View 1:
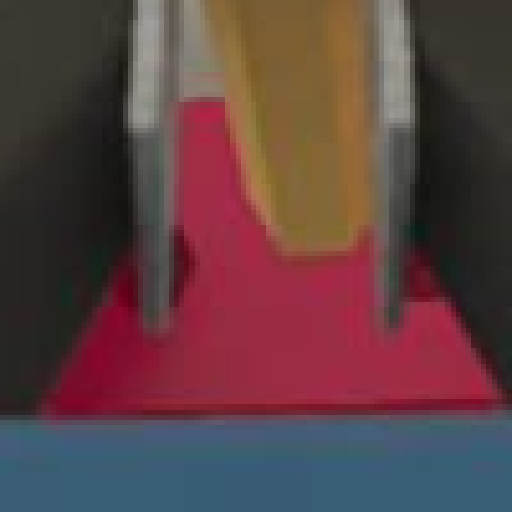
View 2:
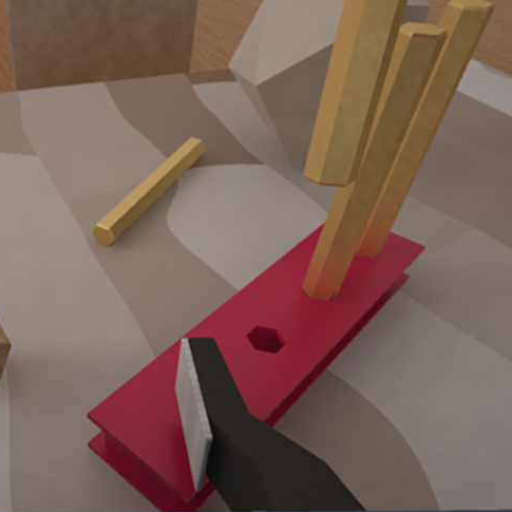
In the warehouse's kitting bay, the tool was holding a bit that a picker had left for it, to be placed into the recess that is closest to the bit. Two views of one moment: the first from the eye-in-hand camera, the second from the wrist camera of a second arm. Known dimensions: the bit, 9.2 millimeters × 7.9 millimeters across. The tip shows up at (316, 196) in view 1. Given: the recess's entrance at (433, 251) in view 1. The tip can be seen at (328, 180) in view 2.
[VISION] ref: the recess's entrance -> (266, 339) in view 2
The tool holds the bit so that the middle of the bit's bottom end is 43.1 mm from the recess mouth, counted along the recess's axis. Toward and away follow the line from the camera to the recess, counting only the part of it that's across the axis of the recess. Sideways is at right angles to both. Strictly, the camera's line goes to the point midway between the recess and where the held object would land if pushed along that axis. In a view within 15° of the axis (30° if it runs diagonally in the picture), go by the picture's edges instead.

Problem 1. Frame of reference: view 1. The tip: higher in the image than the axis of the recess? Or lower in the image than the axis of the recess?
Lower
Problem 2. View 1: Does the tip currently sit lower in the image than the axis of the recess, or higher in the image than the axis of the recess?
Lower
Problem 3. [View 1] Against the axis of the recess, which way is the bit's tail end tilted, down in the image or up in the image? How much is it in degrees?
Up, 8°
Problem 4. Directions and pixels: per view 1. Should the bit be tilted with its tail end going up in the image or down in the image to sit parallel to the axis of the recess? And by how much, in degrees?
Down, 8°
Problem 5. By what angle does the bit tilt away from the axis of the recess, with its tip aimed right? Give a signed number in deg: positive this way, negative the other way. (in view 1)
-11
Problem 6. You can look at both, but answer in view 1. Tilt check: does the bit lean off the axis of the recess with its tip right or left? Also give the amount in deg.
Left, 11°
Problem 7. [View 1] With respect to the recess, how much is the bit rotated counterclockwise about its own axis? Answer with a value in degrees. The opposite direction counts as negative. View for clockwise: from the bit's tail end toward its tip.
2
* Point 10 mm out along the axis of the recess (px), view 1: (410, 235)
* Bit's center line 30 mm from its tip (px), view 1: (291, 31)
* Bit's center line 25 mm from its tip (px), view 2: (369, 23)
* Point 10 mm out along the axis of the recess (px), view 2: (276, 308)
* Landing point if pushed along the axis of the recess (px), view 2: (272, 343)
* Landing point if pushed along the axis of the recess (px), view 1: (432, 273)
